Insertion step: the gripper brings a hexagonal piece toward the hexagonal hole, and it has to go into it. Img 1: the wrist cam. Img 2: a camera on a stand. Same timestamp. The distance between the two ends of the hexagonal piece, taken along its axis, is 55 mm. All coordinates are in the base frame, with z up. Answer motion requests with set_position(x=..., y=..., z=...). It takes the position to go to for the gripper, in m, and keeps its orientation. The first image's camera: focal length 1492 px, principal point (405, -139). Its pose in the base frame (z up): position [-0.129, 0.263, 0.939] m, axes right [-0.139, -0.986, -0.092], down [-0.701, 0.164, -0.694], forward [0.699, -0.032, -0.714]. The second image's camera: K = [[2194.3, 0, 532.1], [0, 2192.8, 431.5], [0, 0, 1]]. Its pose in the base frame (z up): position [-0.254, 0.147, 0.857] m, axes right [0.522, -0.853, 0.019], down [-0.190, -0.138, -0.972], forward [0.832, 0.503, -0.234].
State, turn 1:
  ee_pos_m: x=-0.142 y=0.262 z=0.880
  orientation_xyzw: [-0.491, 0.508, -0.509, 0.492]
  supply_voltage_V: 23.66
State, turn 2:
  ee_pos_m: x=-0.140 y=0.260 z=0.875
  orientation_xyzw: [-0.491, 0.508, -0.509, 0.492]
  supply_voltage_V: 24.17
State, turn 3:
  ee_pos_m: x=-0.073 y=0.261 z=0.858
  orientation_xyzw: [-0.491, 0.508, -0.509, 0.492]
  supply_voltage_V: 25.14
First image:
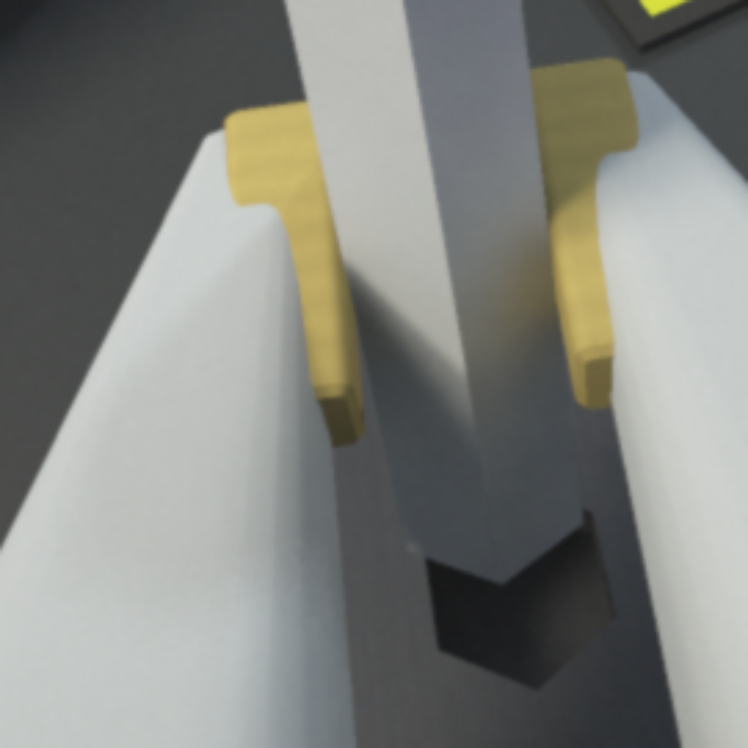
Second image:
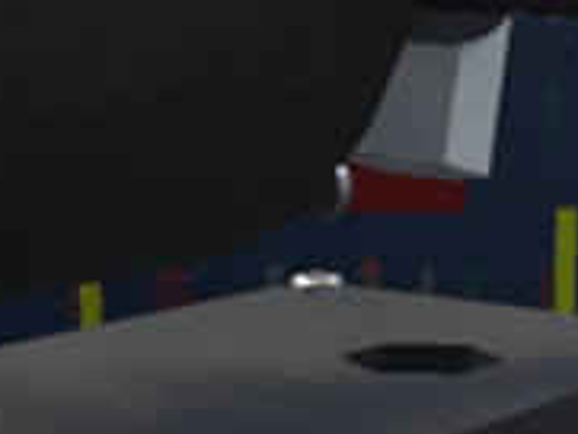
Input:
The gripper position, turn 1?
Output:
x=-0.142 y=0.262 z=0.880
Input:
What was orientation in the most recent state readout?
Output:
[-0.491, 0.508, -0.509, 0.492]
